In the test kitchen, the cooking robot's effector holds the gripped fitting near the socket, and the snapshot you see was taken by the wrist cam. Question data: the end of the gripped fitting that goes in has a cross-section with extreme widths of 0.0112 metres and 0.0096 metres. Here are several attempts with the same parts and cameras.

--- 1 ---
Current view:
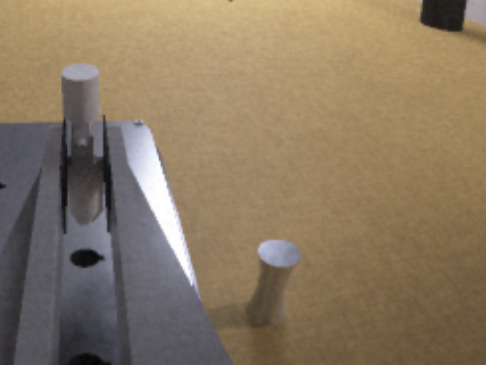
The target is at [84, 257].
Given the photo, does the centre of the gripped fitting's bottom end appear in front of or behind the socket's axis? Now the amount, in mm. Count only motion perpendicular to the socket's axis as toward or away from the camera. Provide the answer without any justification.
0.0 mm
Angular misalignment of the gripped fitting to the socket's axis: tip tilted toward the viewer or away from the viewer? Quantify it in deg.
0°
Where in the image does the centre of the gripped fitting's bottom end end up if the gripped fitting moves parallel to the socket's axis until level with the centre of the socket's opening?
[84, 257]
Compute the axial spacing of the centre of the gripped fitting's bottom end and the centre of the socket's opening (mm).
15.2

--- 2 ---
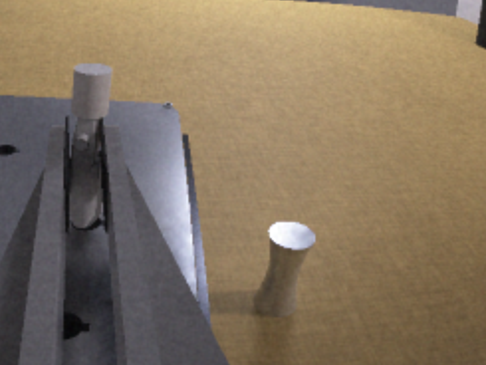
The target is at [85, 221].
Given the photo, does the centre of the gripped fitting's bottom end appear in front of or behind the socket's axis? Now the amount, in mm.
2.2 mm in front
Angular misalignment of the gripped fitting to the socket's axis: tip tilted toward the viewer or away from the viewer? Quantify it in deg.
4° toward
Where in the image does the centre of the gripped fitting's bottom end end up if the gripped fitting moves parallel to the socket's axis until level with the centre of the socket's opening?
[80, 225]
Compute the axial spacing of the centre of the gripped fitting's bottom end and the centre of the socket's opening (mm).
0.4

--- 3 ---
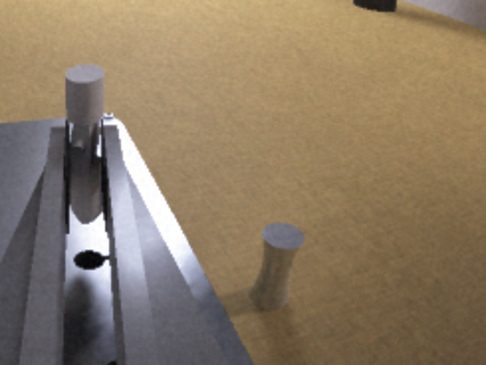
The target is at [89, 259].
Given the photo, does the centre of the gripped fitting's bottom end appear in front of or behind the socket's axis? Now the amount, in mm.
7.8 mm behind
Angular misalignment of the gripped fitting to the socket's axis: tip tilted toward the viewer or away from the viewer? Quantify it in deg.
2° away
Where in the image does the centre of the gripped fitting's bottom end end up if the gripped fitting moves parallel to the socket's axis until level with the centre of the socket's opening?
[85, 245]
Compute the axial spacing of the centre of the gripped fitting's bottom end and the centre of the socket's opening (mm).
10.4

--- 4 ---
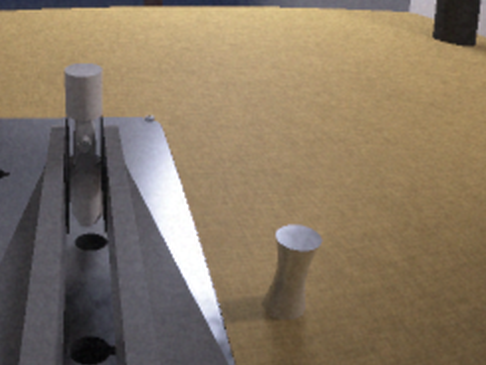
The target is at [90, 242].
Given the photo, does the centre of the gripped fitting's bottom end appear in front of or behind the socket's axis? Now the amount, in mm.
4.9 mm behind
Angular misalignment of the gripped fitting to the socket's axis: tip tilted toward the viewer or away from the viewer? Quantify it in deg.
0°
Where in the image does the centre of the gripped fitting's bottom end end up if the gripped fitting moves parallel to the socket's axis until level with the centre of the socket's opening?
[86, 233]
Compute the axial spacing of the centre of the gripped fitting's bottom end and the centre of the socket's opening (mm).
3.9

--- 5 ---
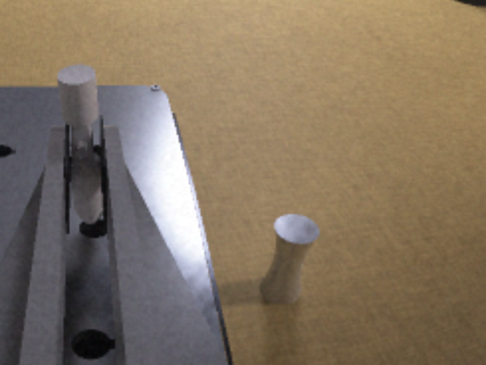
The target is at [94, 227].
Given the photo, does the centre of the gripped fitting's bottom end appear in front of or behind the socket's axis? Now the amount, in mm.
1.3 mm behind
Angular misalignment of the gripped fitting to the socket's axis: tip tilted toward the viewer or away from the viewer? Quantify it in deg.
1° toward
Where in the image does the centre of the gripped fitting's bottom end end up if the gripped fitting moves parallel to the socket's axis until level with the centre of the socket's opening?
[89, 225]
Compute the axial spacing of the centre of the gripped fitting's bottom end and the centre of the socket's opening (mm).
2.5

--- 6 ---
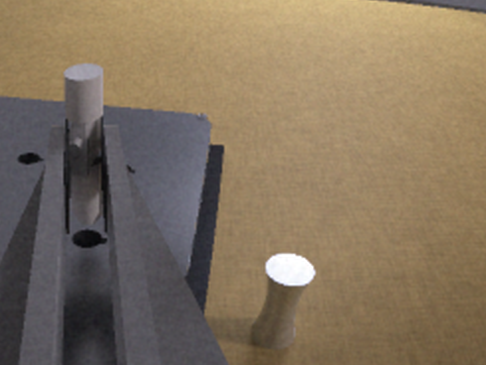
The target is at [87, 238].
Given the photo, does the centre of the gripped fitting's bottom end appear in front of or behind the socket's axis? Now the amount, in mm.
0.3 mm in front
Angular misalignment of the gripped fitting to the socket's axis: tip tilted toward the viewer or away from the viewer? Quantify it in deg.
0°
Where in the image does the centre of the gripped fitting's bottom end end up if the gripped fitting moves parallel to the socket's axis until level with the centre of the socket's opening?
[86, 239]
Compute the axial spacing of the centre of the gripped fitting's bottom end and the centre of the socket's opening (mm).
7.1

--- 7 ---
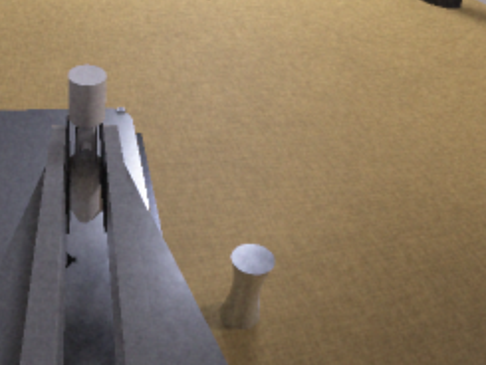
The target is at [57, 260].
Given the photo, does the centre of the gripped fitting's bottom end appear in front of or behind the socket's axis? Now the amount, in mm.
2.9 mm behind
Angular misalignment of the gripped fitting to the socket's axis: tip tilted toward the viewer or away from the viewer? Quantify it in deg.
0°
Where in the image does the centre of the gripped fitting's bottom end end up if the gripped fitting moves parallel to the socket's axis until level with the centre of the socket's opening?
[85, 253]
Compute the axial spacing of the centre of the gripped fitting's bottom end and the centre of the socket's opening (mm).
15.5

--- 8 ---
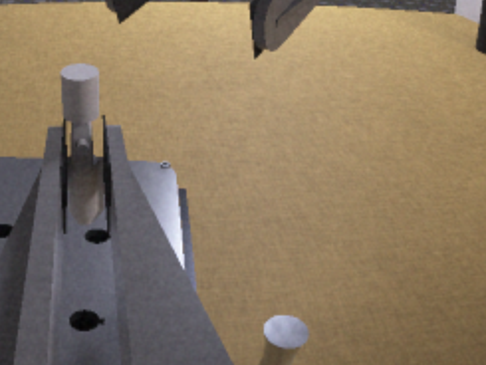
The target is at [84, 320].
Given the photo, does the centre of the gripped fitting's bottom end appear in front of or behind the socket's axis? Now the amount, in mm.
15.6 mm behind
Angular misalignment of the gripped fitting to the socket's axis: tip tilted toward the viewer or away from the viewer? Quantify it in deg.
0°
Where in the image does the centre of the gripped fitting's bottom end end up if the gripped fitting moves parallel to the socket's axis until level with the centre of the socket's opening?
[86, 289]
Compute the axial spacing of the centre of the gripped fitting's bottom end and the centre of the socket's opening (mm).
29.9
